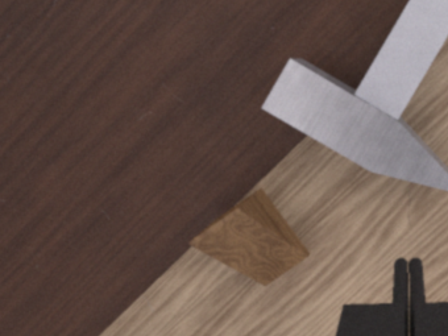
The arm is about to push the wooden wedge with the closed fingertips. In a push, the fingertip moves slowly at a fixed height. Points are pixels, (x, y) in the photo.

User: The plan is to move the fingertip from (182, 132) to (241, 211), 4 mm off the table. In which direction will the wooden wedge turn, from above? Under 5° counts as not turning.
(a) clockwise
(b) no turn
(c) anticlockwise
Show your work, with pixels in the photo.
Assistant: In the photo, it goes mostly down.
The center of mass is at (250, 234). Projected to the push's height, it's at (254, 229).
The push's line passes through the center of mass.
Pushing down, through the center of mass, slides it with almost no turn.
Answer: b
